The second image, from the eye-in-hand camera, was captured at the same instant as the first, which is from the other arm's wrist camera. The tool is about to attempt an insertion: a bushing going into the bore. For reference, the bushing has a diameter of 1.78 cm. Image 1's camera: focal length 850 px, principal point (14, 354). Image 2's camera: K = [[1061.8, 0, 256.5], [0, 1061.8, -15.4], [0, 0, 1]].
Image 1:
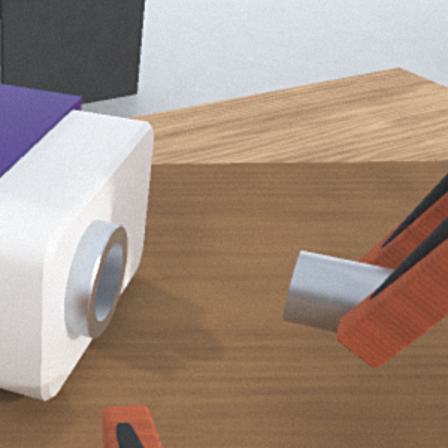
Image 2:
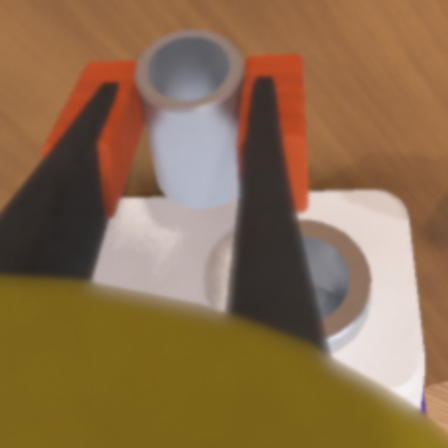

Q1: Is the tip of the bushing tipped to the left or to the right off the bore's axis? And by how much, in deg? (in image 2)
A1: 0°
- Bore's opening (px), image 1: (109, 282)
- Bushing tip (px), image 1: (292, 285)
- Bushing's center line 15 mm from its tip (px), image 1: (354, 299)
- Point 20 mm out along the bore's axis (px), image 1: (186, 300)
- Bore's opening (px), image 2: (301, 278)
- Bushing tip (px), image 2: (204, 167)
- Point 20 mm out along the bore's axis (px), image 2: (298, 227)
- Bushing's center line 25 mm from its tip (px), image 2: (190, 79)
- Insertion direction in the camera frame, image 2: [0.06, 0.70, 0.71]
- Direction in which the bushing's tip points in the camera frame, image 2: [0.06, 0.70, 0.71]
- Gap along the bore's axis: 42.3 mm
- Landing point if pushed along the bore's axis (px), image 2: (223, 283)
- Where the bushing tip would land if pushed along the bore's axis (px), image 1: (129, 250)
